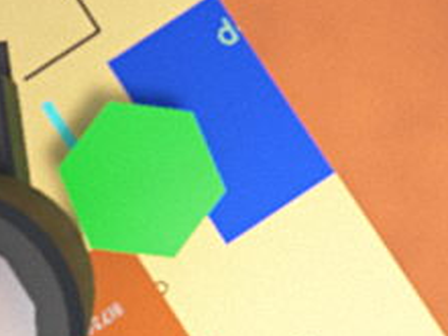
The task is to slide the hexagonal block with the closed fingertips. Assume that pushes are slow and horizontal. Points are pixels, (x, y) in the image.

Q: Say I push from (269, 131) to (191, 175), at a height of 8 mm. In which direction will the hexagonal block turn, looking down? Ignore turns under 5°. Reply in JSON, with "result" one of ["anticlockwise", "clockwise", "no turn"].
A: {"result": "clockwise"}
